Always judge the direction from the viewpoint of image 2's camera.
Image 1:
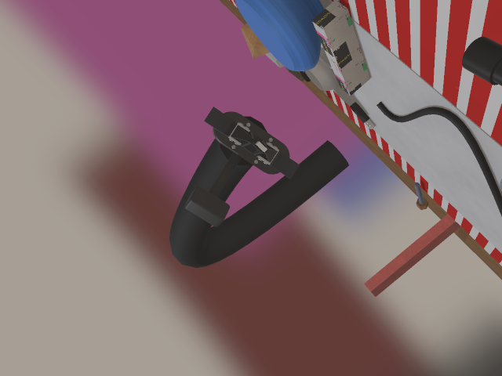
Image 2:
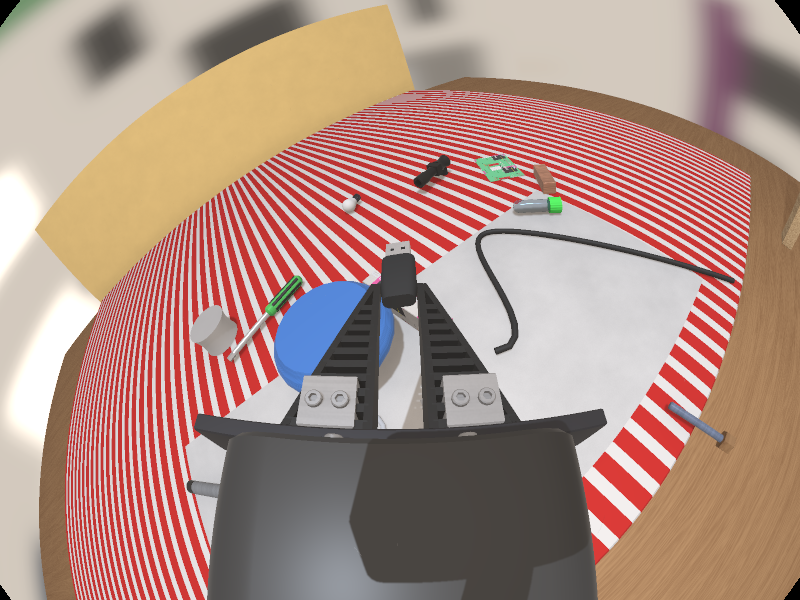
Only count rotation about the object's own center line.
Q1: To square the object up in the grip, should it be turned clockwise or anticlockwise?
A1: Clockwise

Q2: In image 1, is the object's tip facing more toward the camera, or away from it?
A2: Toward

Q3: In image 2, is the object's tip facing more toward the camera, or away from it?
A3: Away
